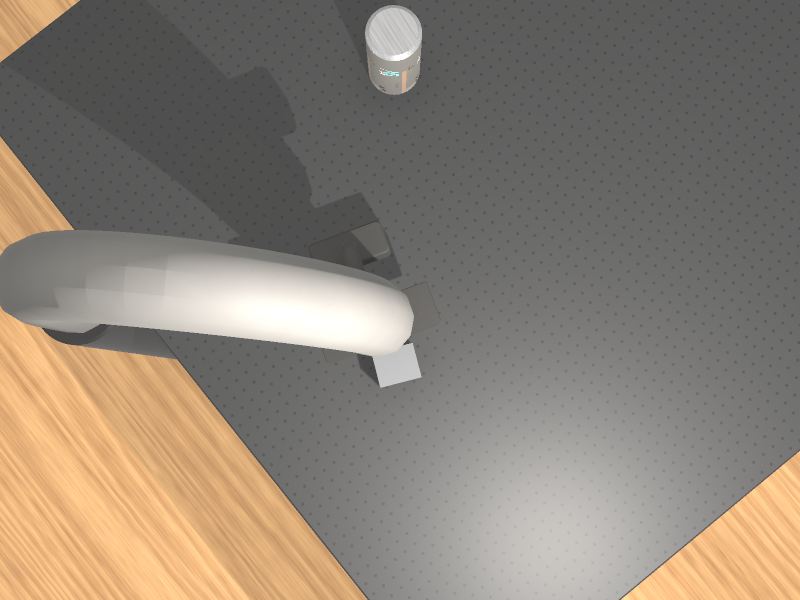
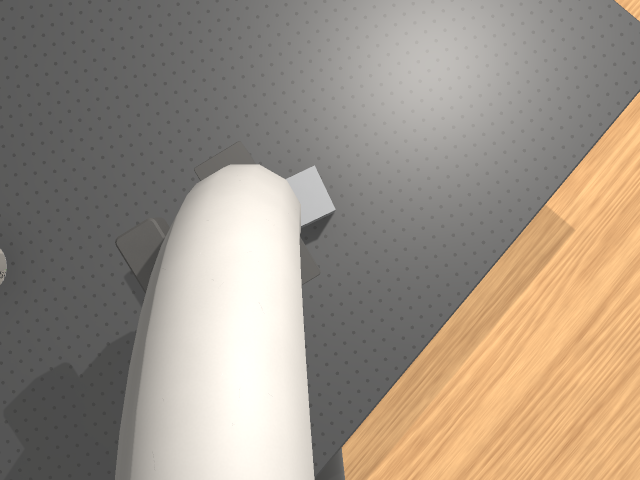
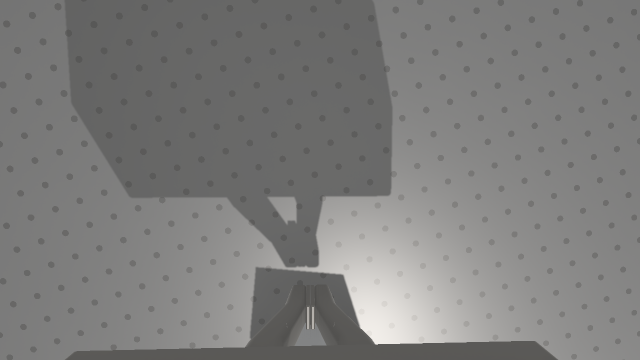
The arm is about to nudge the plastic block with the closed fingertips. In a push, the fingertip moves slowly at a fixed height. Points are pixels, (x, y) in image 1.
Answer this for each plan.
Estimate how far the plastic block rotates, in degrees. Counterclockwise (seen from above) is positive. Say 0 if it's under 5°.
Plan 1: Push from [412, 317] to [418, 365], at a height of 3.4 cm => -42
